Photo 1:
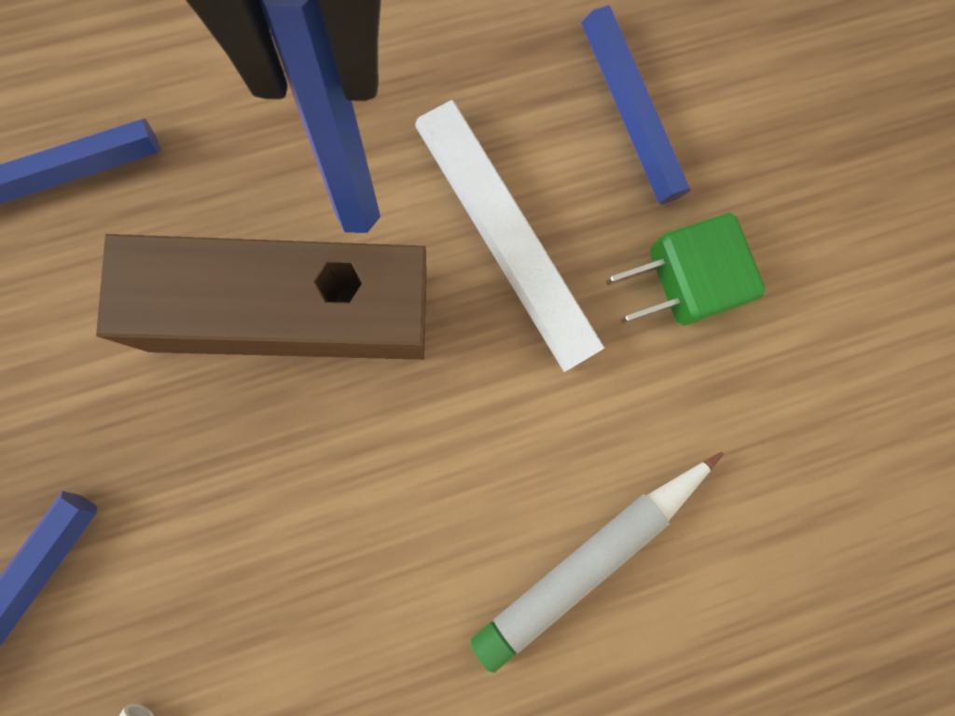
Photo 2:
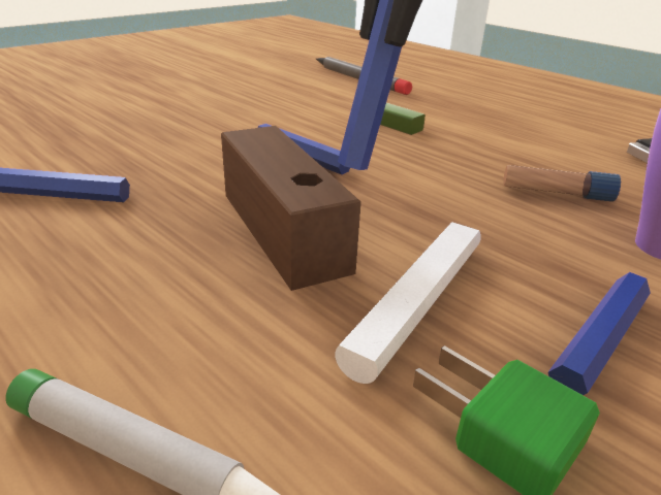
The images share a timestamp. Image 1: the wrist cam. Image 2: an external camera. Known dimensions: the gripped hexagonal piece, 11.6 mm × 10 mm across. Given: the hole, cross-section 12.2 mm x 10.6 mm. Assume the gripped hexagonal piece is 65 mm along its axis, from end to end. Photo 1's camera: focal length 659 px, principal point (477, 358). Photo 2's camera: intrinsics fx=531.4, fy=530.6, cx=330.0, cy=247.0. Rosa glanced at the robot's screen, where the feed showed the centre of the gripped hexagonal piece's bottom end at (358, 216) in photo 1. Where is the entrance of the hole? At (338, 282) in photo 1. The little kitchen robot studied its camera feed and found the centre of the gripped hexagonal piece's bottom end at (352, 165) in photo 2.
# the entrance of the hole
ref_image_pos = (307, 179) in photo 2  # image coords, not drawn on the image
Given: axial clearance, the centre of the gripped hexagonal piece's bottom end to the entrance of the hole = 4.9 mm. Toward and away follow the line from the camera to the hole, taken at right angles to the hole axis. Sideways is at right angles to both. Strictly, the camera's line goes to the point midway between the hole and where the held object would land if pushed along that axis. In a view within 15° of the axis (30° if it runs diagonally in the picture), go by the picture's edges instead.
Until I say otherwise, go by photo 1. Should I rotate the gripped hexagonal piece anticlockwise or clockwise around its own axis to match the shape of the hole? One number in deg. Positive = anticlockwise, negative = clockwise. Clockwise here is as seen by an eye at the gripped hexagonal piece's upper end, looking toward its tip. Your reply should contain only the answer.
2

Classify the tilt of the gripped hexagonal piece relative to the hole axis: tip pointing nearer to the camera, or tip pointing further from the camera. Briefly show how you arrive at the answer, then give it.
If it were straight, the gripped hexagonal piece would be seen about 20° from end-on
It's seen about 37° from end-on
Its upper end leans 37 - 20 = 17° further from the camera, so its tip points nearer to the camera
So: nearer

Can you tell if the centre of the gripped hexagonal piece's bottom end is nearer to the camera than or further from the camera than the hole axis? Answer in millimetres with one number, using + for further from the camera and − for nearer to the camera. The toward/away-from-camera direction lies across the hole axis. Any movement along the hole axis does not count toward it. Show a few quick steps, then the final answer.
Photo 1: tip at (358, 216), hole at (338, 282)
Photo 2: tip at (352, 165), hole at (307, 179)
Let g be the gap along the axis, d the offset away from photo 1's camera, and s the offset to the right in photo 1
s ≈ 11.4 mm
In photo 1 it looks 12.0 mm out along the axis: 0.27 g + 0.96 d - 0.12 s = 12.0
In photo 2 it looks 5.3 mm out along the axis: 0.91 g + 0.32 d - 0.28 s = 5.3
Solving: g = 4.9 mm, d = 12.5 mm
So: 12.5

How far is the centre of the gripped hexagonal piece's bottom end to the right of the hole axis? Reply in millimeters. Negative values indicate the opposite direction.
11.4
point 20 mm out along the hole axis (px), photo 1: (326, 261)
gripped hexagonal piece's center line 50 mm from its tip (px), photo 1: (310, 56)
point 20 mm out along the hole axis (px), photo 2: (307, 127)
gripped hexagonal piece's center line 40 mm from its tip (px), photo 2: (382, 55)
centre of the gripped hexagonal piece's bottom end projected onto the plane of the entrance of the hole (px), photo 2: (351, 177)
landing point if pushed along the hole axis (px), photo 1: (360, 222)

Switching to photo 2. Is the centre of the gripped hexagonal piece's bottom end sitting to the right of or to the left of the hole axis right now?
right
